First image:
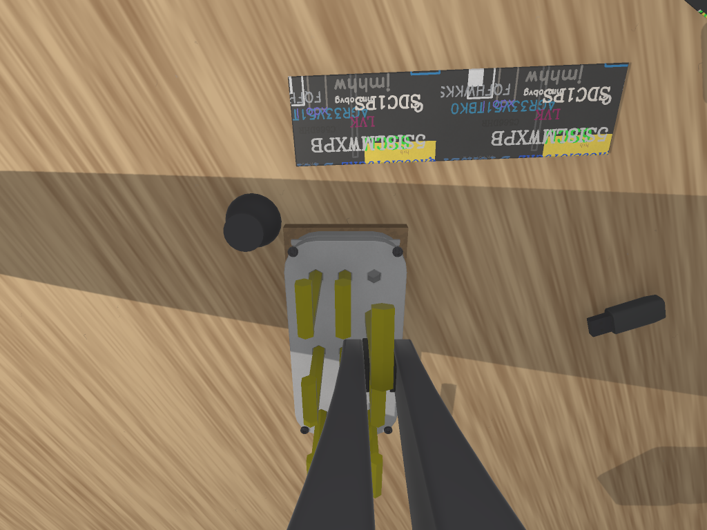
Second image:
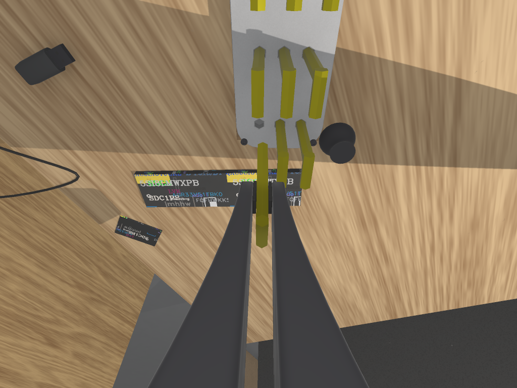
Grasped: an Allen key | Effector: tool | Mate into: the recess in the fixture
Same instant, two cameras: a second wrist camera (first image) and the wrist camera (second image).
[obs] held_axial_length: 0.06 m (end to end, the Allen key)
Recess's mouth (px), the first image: (374, 276)

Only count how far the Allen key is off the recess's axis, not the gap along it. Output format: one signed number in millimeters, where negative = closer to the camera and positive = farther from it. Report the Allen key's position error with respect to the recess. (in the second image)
-2

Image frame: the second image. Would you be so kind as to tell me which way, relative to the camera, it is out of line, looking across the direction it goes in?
Toward the camera
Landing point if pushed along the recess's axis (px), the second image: (263, 121)
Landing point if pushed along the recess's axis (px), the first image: (368, 280)
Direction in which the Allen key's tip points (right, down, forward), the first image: [0.01, -0.16, 0.99]
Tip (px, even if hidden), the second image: (262, 145)

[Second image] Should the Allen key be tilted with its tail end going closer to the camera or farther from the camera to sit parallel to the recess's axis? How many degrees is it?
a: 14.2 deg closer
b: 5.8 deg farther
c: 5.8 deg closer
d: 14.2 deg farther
a

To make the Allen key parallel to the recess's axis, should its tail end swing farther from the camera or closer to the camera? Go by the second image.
Closer
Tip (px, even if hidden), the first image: (372, 316)
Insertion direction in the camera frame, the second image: [0.03, -0.64, 0.77]
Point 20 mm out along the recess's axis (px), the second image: (258, 137)

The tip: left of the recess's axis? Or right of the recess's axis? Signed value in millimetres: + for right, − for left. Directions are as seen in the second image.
+3

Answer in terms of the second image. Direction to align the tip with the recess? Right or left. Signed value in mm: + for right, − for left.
-3
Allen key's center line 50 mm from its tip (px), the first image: (380, 363)
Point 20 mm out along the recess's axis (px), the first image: (376, 294)
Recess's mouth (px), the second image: (259, 124)
